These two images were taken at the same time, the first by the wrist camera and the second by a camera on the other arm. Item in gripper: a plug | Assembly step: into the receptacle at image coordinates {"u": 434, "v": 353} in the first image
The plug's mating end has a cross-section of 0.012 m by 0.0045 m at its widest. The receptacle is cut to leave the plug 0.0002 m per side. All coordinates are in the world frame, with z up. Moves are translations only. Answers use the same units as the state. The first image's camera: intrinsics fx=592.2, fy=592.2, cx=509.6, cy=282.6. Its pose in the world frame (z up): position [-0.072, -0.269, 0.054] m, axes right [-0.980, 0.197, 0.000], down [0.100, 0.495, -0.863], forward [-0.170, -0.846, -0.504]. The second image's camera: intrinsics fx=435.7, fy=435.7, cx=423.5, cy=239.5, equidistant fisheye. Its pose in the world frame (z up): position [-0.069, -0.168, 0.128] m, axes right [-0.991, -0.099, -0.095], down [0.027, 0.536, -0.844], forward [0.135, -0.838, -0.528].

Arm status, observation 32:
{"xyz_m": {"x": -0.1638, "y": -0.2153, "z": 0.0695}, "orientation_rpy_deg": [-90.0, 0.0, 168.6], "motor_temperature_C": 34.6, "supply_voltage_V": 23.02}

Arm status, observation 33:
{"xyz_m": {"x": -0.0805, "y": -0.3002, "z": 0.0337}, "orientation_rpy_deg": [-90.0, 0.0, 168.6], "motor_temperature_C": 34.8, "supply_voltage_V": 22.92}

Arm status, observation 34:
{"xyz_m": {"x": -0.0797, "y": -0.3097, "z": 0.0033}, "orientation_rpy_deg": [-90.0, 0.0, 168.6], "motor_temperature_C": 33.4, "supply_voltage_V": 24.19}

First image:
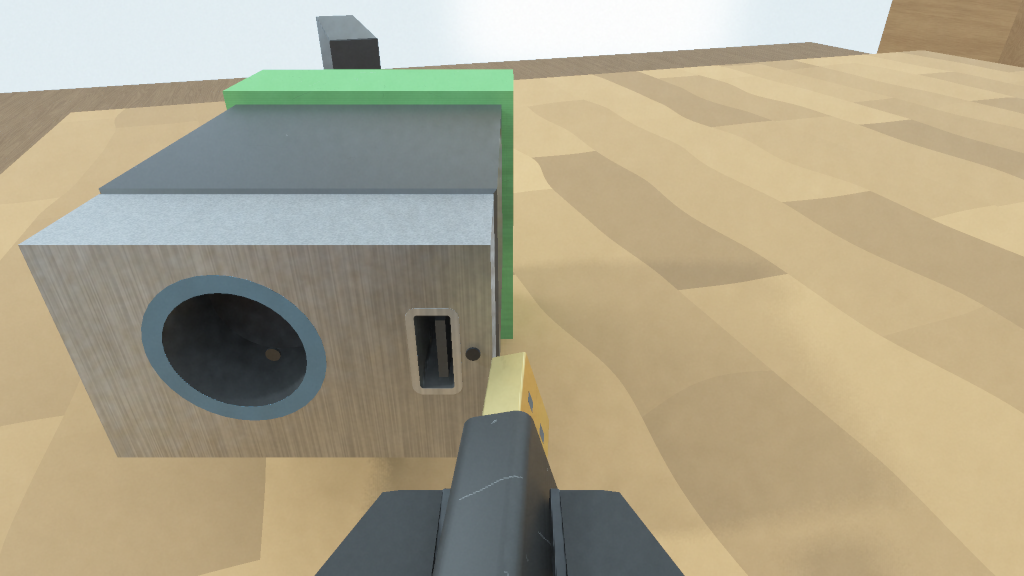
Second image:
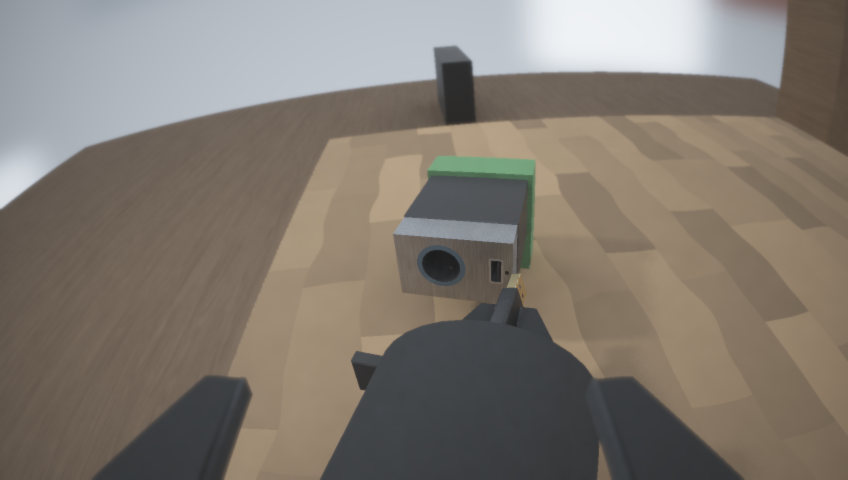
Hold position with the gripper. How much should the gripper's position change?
{"x": 0.0000, "y": 0.0000, "z": 0.0000}
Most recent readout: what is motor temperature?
33.4 C
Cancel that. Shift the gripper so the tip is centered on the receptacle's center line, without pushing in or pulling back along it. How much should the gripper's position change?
{"x": 0.0115, "y": -0.0023, "z": 0.0018}
